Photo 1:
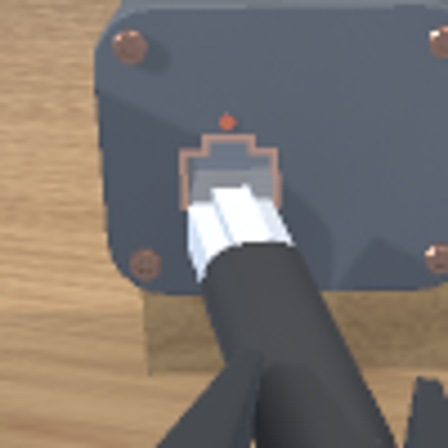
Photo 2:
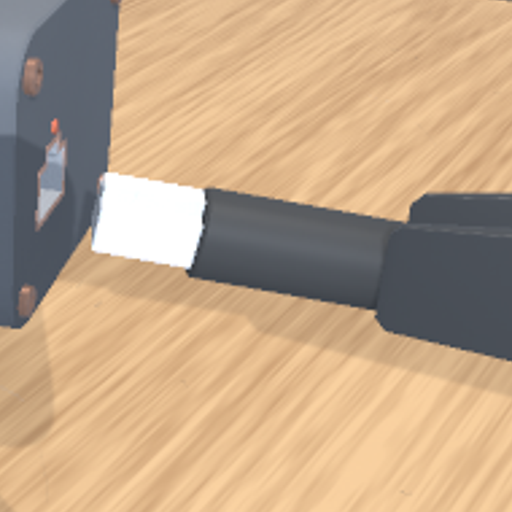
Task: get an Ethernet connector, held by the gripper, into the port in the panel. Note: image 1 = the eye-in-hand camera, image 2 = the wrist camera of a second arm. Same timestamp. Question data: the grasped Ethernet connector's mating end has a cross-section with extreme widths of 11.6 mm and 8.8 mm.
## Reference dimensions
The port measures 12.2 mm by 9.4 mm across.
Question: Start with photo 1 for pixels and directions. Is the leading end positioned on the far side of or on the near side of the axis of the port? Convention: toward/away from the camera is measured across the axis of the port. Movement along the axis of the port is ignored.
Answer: Far side
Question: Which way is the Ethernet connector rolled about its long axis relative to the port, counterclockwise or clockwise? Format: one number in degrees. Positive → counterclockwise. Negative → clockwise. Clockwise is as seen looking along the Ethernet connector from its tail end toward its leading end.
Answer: -3
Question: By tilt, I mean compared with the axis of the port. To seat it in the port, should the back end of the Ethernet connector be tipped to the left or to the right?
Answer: left
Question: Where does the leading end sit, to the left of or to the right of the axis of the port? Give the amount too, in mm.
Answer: Right, 0.7 mm
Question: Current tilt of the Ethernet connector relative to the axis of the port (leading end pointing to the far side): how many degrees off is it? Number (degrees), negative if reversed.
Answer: -7
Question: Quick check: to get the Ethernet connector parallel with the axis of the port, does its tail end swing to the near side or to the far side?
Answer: Near side
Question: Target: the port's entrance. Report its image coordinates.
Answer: (229, 179)
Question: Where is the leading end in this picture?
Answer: (228, 221)
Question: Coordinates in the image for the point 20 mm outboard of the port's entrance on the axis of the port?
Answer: (222, 231)
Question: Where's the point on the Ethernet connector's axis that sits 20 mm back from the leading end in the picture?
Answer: (262, 300)
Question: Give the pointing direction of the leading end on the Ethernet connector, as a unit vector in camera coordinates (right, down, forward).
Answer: [-0.28, -0.50, 0.82]
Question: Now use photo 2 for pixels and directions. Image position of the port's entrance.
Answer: (51, 184)
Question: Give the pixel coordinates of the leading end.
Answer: (96, 213)
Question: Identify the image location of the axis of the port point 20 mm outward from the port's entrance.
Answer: (184, 200)
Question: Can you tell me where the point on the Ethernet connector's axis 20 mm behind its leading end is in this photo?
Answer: (227, 237)
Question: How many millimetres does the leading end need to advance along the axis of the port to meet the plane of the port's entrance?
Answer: 7.1 mm
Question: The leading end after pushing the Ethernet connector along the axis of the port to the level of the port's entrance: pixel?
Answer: (50, 207)
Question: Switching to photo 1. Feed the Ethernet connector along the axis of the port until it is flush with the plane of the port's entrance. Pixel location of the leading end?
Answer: (231, 204)
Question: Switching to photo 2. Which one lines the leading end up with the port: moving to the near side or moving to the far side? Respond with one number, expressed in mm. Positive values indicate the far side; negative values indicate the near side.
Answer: -1.5
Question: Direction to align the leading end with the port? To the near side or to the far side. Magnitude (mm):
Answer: Near side, 1.5 mm
